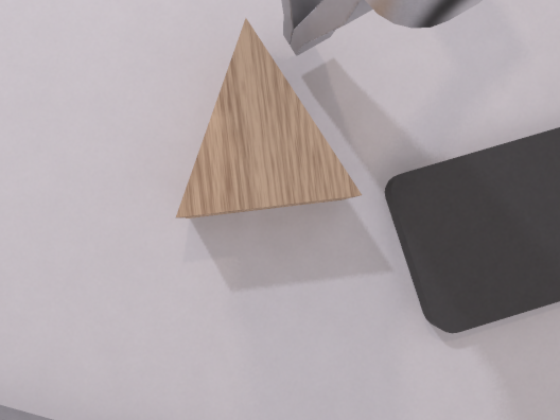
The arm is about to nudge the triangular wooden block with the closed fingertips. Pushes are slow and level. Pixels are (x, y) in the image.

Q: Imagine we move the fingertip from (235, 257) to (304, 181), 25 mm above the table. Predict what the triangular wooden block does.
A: It slides, and turns counterclockwise by about 25° (seen from above).
